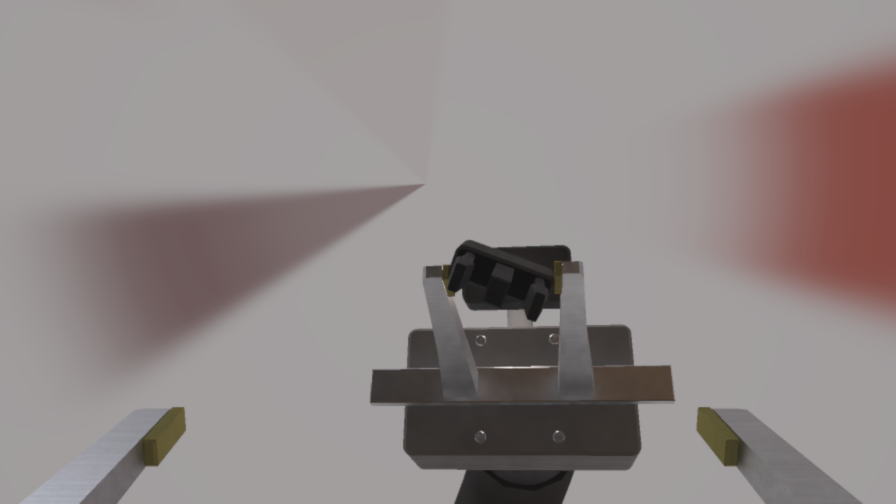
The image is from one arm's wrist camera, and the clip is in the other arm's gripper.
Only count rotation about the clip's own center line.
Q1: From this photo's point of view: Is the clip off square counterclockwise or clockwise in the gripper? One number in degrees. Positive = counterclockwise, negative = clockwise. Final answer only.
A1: -22
